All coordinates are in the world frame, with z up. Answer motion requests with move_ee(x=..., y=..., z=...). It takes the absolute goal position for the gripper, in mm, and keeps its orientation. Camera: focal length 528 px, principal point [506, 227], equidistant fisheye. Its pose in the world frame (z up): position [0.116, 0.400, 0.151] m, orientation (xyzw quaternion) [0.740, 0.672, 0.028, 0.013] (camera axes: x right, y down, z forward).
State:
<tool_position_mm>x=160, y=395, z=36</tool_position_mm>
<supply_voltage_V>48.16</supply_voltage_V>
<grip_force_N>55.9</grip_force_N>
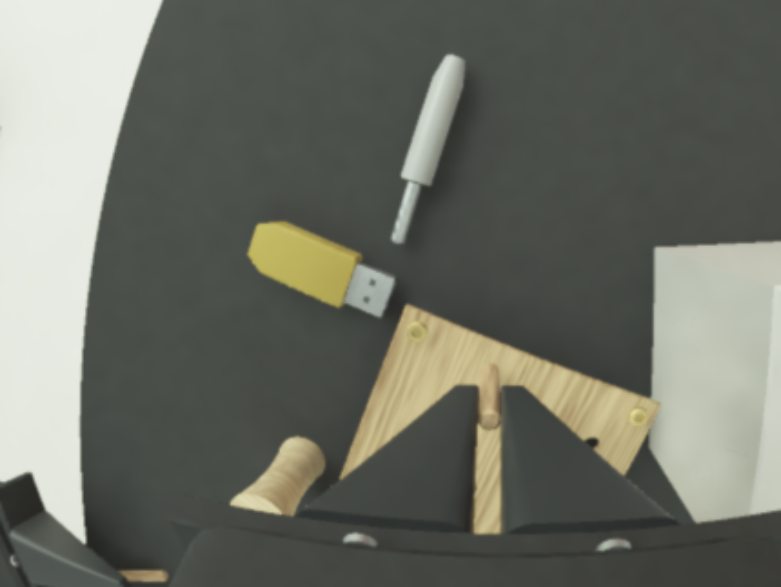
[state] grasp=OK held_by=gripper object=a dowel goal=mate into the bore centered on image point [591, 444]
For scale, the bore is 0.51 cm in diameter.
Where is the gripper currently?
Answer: x=160, y=395, z=36
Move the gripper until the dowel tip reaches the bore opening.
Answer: move_ee(x=187, y=421, z=35)
